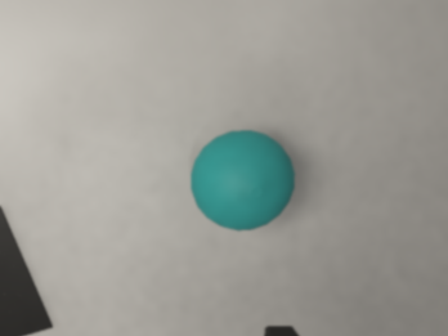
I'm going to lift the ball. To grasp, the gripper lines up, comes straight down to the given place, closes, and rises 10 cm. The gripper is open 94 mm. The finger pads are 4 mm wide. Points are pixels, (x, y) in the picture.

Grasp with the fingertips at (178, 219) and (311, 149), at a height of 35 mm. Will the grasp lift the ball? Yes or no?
Yes
